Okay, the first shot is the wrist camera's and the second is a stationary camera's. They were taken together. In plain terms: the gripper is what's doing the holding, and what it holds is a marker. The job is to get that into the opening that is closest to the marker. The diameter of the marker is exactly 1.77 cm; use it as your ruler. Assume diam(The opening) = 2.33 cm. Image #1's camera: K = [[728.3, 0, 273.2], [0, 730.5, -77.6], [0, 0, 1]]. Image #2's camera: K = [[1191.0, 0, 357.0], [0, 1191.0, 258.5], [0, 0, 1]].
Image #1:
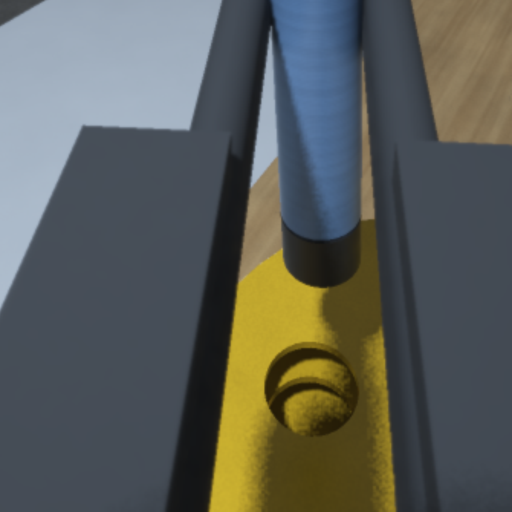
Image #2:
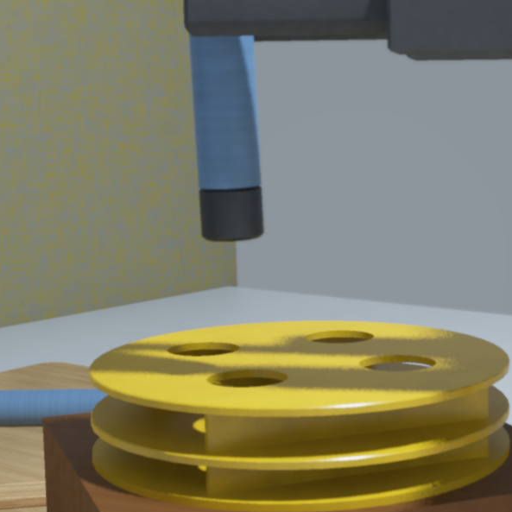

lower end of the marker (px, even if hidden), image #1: [322, 257]
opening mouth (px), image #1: [311, 386]
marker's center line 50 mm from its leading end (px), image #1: [317, 73]
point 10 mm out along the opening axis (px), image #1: [312, 359]
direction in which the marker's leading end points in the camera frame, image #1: [0.04, 0.92, 0.40]
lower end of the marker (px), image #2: [233, 237]
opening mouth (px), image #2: [247, 378]
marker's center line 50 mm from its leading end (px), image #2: [222, 58]
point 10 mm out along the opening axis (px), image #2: [246, 343]
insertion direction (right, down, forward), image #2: [0.01, 0.99, 0.12]
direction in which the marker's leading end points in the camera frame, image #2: [0.04, 0.99, 0.16]
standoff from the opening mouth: 0.0402 m
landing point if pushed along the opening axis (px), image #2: [237, 376]
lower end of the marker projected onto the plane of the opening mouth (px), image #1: [317, 372]
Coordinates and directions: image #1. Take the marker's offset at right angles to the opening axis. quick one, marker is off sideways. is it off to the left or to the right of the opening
to the right
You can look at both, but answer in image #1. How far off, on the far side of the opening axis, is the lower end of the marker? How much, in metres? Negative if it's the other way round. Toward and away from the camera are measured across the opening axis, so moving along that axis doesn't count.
0.0035
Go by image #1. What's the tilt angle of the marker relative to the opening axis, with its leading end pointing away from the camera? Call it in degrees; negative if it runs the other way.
-1
